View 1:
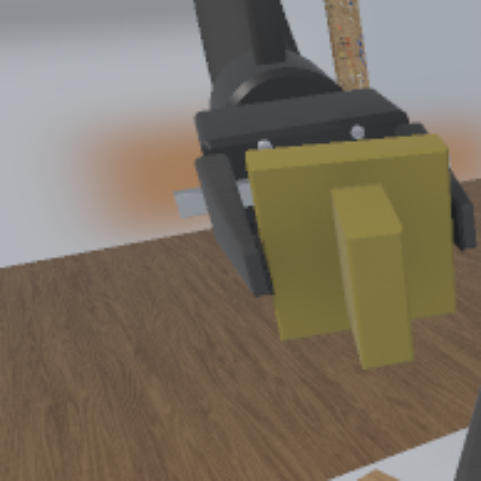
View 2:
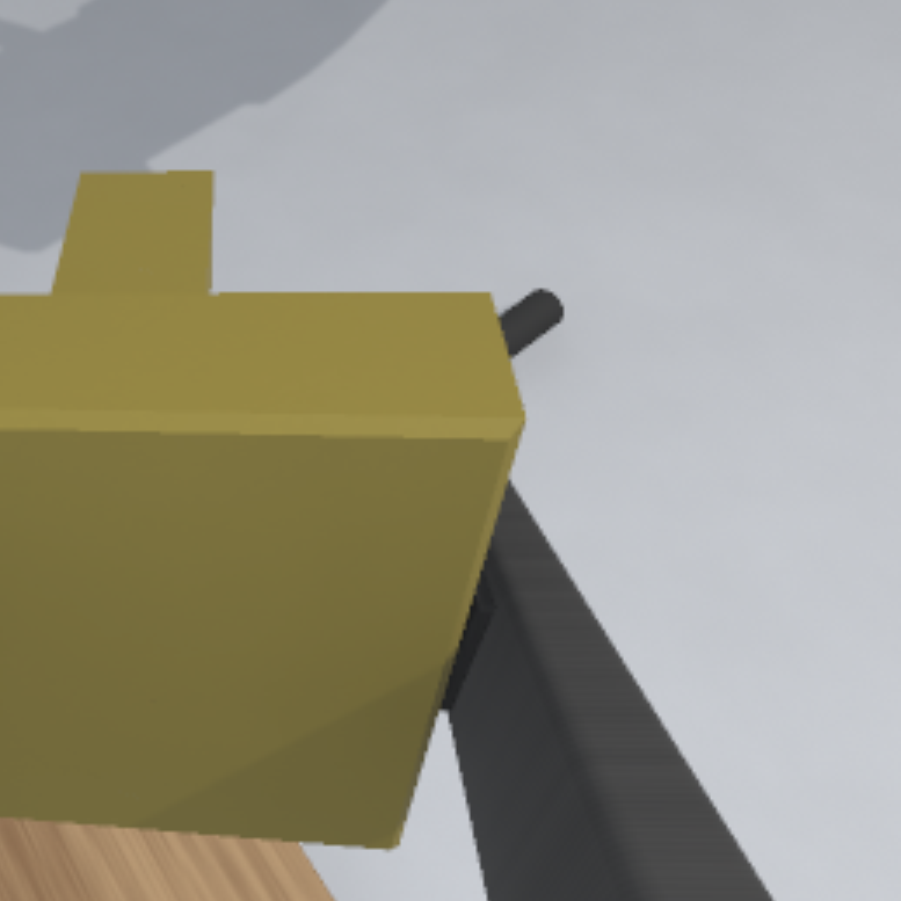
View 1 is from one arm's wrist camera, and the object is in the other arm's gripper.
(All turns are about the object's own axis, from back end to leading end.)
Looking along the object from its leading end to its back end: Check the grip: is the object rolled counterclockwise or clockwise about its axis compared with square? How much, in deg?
2.5° clockwise

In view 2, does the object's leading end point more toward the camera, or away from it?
away
